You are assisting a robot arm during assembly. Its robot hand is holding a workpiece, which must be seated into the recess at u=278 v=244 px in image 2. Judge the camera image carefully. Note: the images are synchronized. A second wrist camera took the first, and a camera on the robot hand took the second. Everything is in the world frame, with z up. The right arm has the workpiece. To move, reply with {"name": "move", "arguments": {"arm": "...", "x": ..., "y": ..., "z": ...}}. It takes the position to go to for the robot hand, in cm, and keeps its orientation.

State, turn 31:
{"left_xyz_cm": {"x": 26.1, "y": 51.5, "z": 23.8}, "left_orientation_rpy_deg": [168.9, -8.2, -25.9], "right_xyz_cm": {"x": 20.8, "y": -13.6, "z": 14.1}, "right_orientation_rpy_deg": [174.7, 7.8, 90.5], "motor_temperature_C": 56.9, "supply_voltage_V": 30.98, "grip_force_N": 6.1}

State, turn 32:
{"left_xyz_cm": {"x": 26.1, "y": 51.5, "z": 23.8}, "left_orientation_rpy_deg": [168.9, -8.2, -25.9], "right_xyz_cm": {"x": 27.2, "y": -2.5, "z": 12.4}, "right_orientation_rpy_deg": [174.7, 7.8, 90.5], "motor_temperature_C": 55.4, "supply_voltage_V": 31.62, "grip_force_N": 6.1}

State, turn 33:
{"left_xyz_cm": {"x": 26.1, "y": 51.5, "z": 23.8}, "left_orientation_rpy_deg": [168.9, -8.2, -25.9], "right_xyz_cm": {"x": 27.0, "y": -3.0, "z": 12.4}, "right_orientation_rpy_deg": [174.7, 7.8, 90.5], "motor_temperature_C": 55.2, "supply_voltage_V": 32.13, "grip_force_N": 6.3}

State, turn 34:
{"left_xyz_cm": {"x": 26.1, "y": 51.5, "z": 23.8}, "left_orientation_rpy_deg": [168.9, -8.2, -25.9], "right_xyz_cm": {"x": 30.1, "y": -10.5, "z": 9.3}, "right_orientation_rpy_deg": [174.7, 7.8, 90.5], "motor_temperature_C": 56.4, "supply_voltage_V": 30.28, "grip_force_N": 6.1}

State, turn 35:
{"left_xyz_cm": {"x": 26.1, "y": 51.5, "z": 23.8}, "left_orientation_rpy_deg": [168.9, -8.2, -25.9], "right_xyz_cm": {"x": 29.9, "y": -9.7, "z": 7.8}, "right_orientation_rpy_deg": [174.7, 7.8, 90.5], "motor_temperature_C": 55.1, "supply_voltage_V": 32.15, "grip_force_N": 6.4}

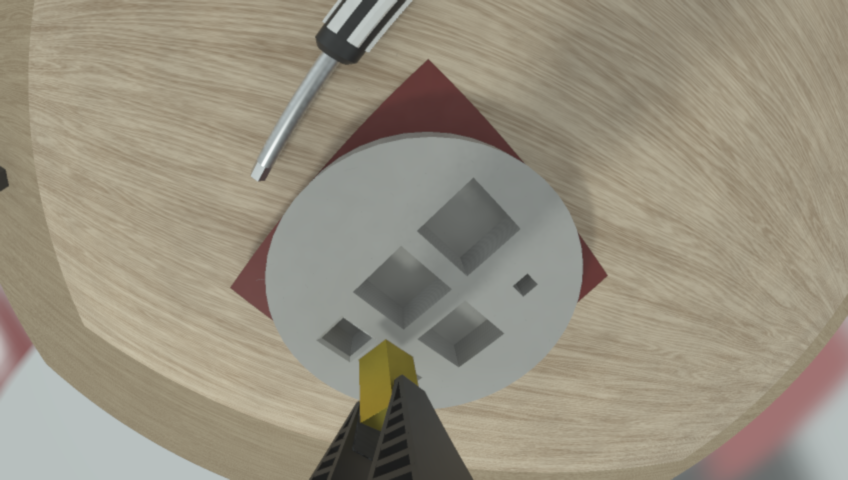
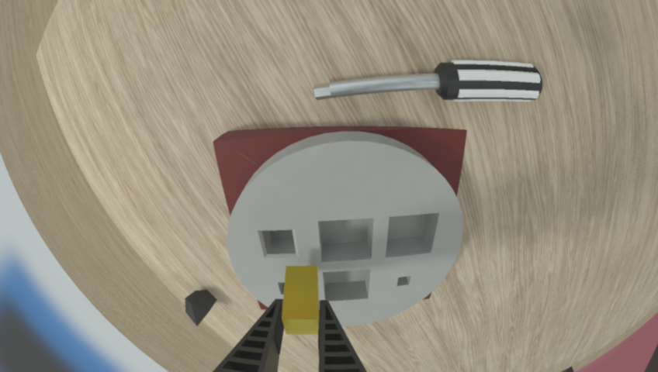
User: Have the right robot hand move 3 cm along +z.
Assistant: {"name": "move", "arguments": {"arm": "right", "x": 29.9, "y": -9.7, "z": 10.8}}
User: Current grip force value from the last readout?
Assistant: 6.4 N
